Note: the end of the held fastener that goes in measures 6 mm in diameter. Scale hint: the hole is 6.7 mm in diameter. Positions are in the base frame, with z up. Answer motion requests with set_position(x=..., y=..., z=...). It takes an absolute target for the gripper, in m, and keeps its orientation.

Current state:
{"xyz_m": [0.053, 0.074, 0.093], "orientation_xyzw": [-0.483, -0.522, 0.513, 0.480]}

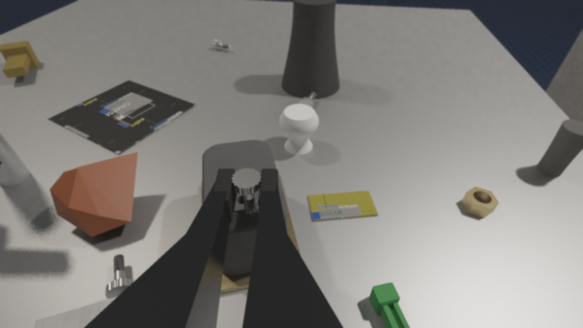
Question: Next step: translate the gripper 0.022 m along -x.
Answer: set_position(x=0.031, y=0.074, z=0.093)
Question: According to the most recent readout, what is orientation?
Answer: [-0.483, -0.522, 0.513, 0.480]
